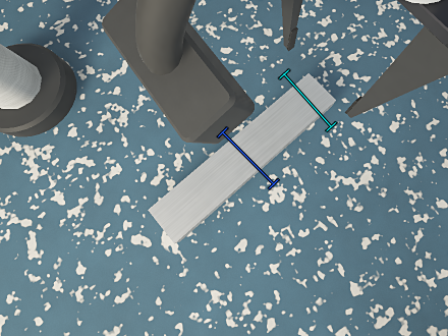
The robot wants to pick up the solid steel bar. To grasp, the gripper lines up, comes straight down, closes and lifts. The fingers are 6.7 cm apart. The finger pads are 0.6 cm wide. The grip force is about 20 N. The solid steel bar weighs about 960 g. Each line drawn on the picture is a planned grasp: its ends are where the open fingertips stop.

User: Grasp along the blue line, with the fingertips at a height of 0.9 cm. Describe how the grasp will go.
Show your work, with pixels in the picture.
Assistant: Open fingertips: [222, 132] and [273, 184]
Way in: clear.
The fingers overlap it by 0.9 cm from their tips.
Width at the pads: 3.6 cm
Once gripped, the pads press on it head-on.
Weight: about 960 g
Center of mass: [246, 154], 0.2 cm horizontally from the middle of where it's gripped
The pads can hold that.
Answer: It's held firmly, and lifts cleanly.
